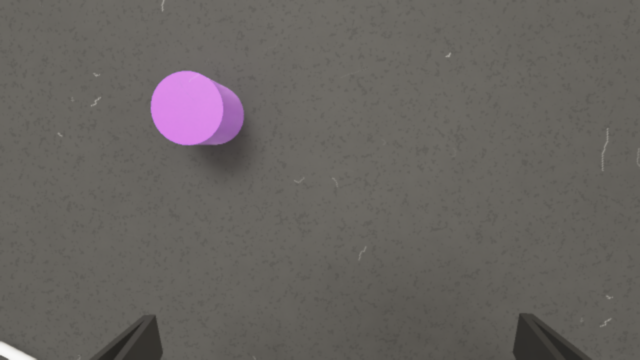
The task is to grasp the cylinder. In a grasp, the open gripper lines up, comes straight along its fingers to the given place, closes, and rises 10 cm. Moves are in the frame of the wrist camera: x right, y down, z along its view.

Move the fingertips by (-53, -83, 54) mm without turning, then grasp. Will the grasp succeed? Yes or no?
Yes

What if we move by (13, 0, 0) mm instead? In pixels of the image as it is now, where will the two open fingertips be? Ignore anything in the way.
(204, 334) and (561, 333)

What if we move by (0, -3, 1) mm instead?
(160, 323) and (514, 322)

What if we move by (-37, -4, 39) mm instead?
(102, 284) and (365, 282)
